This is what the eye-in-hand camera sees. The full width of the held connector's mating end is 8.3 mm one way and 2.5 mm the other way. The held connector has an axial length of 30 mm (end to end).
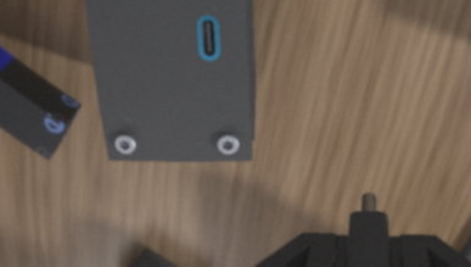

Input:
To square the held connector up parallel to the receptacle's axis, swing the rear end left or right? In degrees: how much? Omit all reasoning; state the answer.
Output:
right, 11 degrees

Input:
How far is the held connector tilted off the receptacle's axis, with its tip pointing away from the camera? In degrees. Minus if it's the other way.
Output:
-1

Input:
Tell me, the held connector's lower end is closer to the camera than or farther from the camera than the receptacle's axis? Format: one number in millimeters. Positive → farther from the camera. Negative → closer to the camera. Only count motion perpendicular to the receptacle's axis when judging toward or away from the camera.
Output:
16.7

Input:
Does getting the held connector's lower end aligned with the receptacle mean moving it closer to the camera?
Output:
yes
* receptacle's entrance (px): (208, 38)
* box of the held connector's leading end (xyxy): [361, 191, 376, 229]
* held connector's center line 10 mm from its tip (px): (368, 250)
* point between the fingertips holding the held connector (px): (368, 263)
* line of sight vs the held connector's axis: 37 degrees
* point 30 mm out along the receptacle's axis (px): (191, 93)
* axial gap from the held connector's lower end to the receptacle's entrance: 43.5 mm
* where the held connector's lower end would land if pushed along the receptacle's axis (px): (335, 102)
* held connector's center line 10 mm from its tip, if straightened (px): (380, 248)
